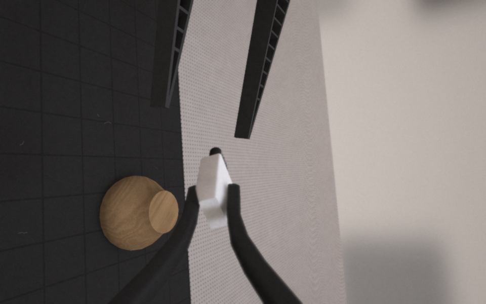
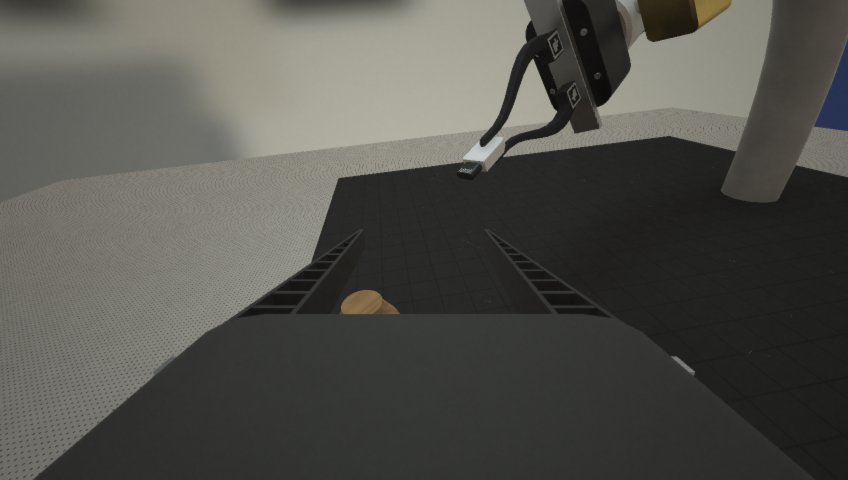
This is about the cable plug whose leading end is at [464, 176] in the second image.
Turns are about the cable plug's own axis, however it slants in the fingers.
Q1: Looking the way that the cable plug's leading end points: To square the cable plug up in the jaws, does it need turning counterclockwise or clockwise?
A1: Clockwise
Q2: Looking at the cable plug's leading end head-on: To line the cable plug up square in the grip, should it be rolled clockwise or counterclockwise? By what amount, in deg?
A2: Counterclockwise, 14.9°
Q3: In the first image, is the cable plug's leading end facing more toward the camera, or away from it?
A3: Away
